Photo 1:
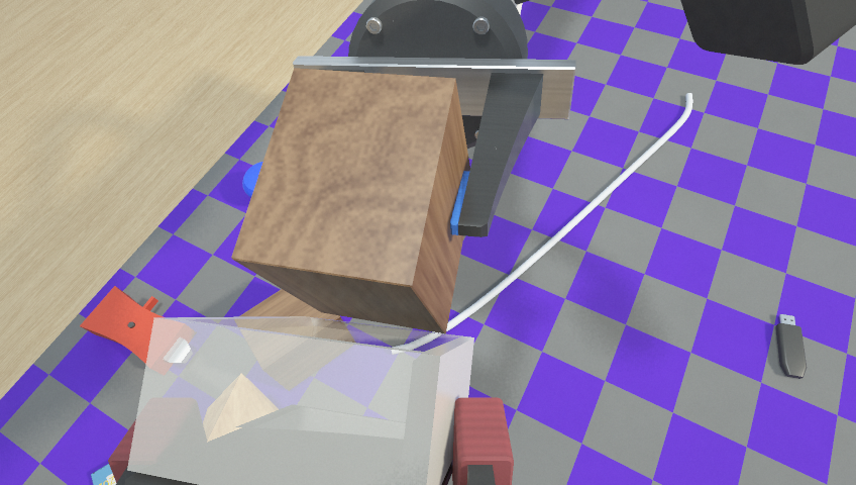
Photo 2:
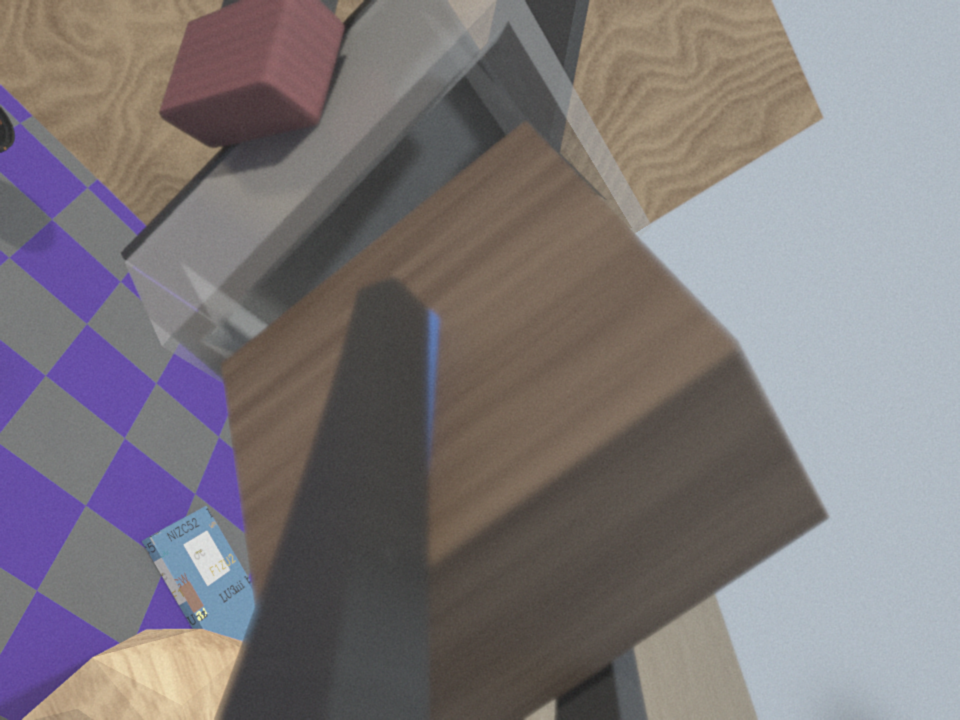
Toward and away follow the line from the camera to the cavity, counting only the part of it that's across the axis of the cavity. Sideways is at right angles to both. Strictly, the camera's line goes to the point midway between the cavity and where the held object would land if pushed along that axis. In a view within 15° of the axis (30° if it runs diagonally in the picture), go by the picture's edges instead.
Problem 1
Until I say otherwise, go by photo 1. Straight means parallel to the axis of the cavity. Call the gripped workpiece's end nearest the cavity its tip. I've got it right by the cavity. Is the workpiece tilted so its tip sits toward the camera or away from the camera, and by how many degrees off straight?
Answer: Tip toward the camera, 10°
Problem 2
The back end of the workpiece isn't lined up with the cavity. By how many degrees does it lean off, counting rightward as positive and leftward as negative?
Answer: +6°
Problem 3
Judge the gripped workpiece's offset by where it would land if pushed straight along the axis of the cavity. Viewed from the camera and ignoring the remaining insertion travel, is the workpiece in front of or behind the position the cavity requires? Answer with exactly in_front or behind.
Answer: behind
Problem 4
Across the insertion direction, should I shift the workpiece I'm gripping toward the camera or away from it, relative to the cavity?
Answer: I should shift it toward the camera.
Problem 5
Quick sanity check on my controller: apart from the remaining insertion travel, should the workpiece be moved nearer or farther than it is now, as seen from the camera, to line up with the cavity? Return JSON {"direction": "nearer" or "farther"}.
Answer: {"direction": "nearer"}
